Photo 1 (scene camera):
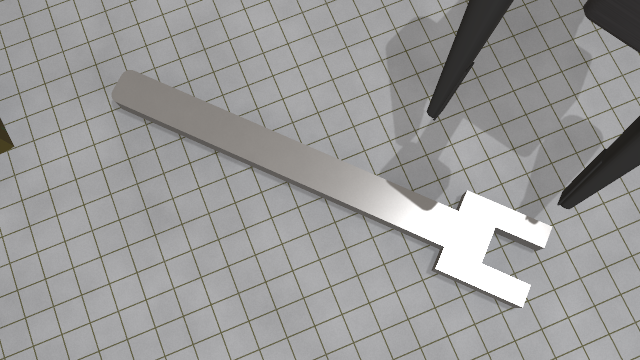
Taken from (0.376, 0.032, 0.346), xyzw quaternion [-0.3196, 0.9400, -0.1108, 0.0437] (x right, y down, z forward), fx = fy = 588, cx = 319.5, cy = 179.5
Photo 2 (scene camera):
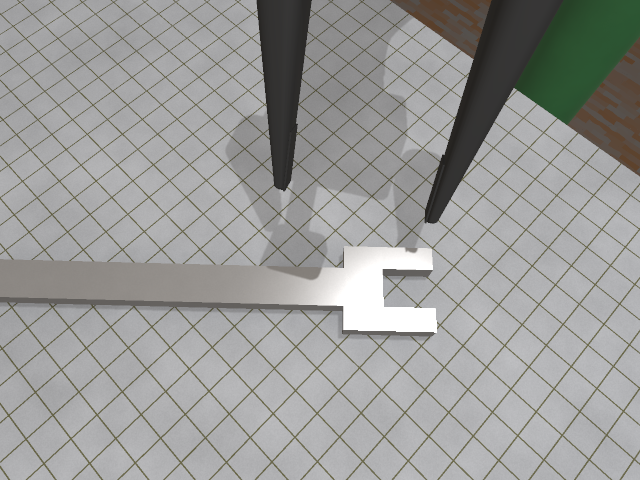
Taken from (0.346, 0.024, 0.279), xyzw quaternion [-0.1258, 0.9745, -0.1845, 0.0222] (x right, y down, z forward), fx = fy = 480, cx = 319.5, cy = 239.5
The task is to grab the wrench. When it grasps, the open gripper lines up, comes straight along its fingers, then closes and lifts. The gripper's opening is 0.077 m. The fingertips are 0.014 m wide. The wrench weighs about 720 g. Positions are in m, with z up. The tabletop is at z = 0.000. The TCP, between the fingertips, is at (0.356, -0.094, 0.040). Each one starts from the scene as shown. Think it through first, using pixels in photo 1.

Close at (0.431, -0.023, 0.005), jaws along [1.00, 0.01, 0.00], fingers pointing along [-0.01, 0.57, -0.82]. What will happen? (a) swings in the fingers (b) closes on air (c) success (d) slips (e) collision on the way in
Open fingertips: (259, 152) and (362, 228)
Their height above the table: 0.005 m
Way in: a finger hits the wrench at (378, 206).
Answer: e

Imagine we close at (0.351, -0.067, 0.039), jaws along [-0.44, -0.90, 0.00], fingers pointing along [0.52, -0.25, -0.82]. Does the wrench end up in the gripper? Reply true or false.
Open fingertips: (414, 233) and (540, 169)
Their height above the table: 0.039 m
Way in: clear.
Between the pads: nothing. They close 0.027 m short of it.
Answer: false

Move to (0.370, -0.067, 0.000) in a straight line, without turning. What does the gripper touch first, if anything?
Path of the gripper's tip: (498, 156) to (434, 195)
Height above the table: 0.040 m to 0.000 m
After 0.030 m, a finger hits the wrench at (519, 213).
Answer: The wrench

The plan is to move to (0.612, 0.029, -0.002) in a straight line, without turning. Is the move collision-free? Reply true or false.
Path of the gripper's tip: (498, 156) to (35, 87)
Height above the table: 0.040 m to -0.002 m
After 0.158 m, a finger hits the wrench at (281, 147).
Answer: false

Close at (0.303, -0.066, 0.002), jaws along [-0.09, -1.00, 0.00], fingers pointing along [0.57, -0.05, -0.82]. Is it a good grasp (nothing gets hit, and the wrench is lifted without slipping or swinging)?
Open fingertips: (486, 313) and (569, 215)
Their height above the table: 0.002 m
Way in: a finger hits the table at (494, 321).
Answer: No.

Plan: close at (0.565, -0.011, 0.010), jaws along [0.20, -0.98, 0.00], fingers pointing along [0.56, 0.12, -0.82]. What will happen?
Open fingertips: (94, 128) and (157, 23)
Their height above the table: 0.010 m
Way in: clear.
The fingers overlap it by 0.009 m from their tips.
Width at the pads: 0.022 m
Once gripped, the pads press on it head-on.
Weight: about 720 g
Center of mass: (337, 181)
That's more twist than the pads can resist.
Answer: It swings in the fingers, since they grip too far from its center of mass.
